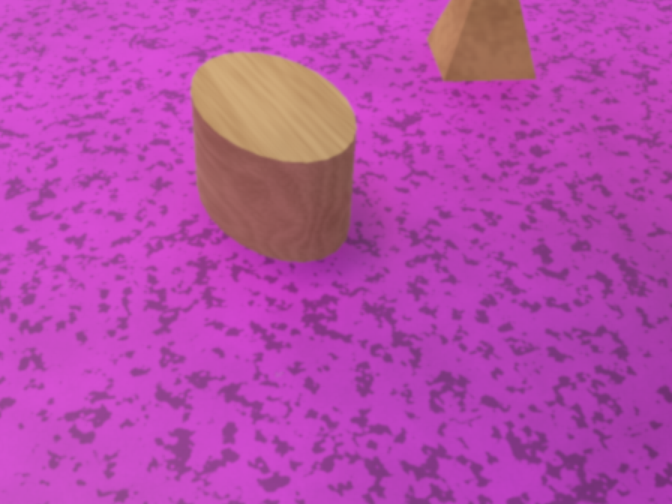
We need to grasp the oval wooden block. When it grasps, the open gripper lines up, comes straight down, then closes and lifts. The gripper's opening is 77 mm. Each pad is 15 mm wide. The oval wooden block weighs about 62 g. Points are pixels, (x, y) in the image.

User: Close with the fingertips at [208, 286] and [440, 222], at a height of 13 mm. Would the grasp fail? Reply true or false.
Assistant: true
